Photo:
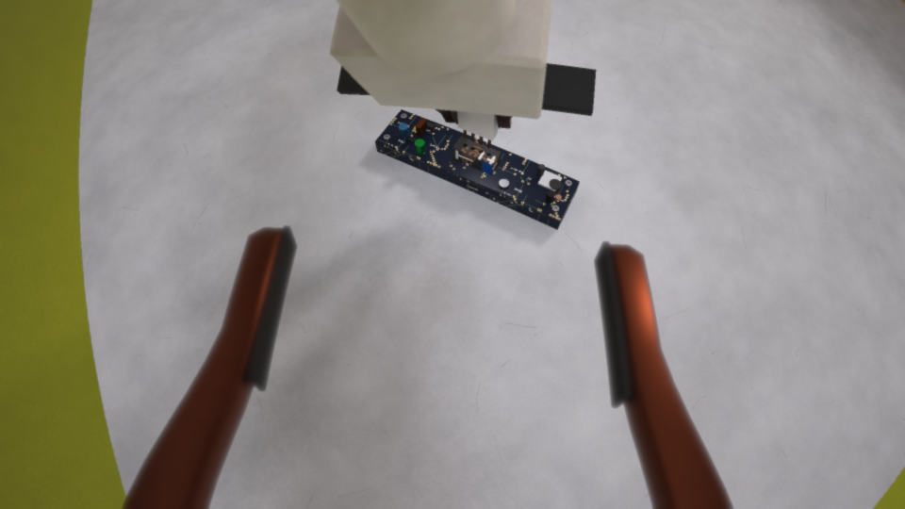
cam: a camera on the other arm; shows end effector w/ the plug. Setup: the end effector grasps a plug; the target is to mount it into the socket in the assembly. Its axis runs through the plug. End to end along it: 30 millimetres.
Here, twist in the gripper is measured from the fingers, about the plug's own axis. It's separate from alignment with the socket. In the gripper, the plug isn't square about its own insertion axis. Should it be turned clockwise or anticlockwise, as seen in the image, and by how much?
anticlockwise, 18°
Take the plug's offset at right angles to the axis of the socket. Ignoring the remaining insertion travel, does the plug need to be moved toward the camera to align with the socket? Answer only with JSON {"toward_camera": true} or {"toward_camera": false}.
{"toward_camera": false}
